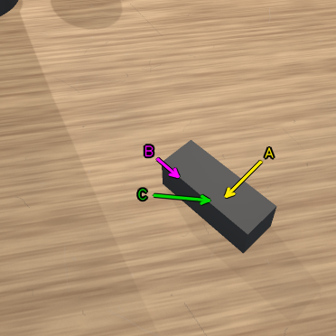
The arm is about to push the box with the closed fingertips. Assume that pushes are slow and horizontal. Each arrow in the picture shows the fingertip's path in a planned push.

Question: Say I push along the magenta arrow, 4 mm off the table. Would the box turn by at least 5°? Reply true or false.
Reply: false
